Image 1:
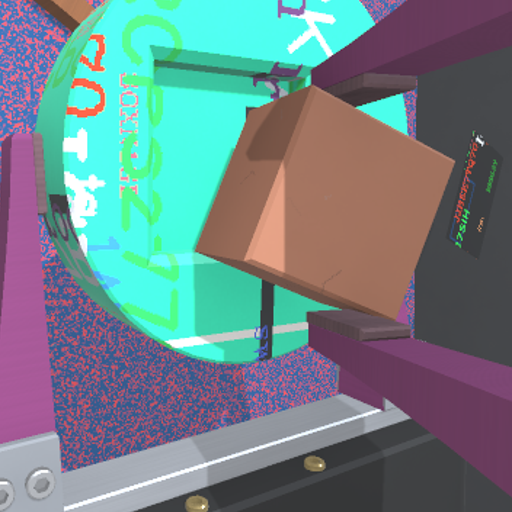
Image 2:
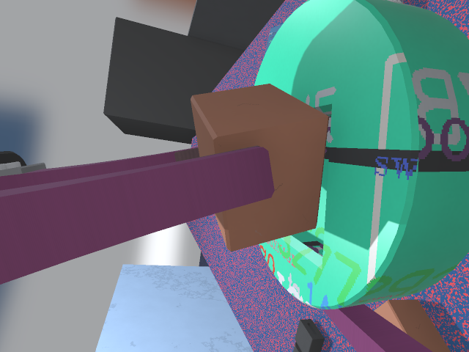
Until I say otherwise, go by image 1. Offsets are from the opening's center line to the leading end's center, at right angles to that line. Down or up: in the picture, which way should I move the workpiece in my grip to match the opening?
up

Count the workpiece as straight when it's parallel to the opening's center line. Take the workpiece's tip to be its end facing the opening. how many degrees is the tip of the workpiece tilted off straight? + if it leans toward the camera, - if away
-12°

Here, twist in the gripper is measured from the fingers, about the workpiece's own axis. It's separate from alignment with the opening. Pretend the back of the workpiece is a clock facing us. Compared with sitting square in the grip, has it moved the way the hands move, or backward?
It has moved the way the hands move, 23°.

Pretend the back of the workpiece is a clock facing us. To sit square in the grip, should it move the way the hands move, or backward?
It should move backward, 23°.

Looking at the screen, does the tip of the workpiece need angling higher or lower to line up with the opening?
Higher

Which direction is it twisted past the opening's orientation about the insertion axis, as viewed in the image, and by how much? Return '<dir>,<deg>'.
clockwise,23

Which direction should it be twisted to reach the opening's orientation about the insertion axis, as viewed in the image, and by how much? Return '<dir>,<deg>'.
counterclockwise,23

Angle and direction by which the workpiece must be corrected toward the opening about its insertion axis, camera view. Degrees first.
23° counterclockwise

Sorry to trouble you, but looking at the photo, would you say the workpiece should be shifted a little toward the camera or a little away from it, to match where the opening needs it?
toward

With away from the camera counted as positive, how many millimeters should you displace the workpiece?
-9.1 mm

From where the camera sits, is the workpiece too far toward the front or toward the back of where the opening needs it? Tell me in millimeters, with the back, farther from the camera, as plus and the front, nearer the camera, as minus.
+9.1 mm
